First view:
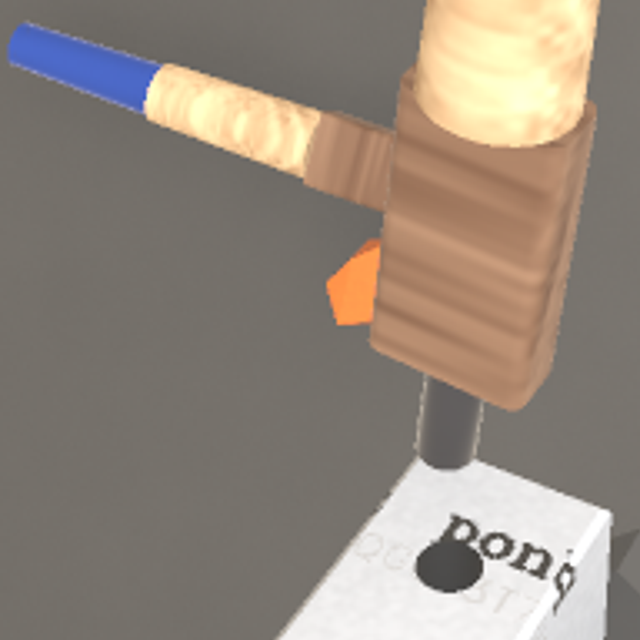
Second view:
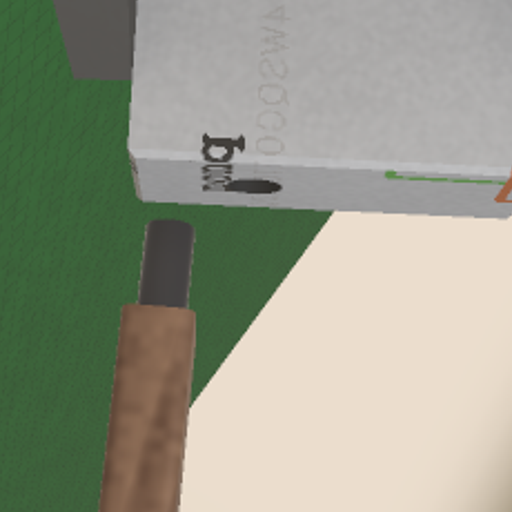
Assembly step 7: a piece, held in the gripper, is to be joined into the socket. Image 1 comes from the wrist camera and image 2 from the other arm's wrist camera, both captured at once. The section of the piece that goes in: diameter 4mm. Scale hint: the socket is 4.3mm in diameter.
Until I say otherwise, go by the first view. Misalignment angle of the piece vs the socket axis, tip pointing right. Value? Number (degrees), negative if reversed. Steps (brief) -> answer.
Tip at (445, 449)
30 mm back along its center line: (502, 69)
If it were straight, that would be at (448, 64)
The difference has a component of 54.7 px right
At about 17.29 px/mm, that's 54.7 / 17.29 = 3.2 mm
Its rear end leans asin(3.2 / 30) = 6° that way, so its tip points left
Answer: -6

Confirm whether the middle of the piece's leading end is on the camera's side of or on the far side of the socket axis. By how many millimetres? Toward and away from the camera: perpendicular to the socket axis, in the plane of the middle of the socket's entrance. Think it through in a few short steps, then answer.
The first view: tip at (445, 449), socket at (449, 566)
The second view: tip at (170, 226), socket at (254, 186)
Let g be the gap along the axis, d the offset away from the first view's camera, and s the offset to the right in the first view
s ≈ -0.3 mm
In the first view it looks 7.2 mm out along the axis: 0.69 g + 0.73 d = 7.2
In the second view it looks 3.5 mm out along the axis: 0.96 g + 0.12 d - 0.24 s = 3.5
Solving: g = 2.7 mm, d = 7.4 mm
Answer: 7.4 mm to the far side
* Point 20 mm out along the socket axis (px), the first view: (451, 319)
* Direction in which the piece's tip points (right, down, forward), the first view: [-0.12, 0.84, 0.52]
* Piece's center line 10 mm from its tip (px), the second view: (157, 347)
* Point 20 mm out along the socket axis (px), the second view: (243, 444)
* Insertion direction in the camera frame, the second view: [0.04, -0.97, 0.23]
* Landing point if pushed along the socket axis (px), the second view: (172, 195)
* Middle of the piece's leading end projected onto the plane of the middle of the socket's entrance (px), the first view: (445, 479)

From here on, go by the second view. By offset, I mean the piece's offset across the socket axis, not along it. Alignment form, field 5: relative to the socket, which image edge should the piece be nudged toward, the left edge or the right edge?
Right edge

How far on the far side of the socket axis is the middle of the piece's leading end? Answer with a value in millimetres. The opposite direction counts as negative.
+3.9

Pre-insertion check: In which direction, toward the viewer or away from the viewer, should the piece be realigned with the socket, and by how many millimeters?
Toward the viewer, 3.9 mm
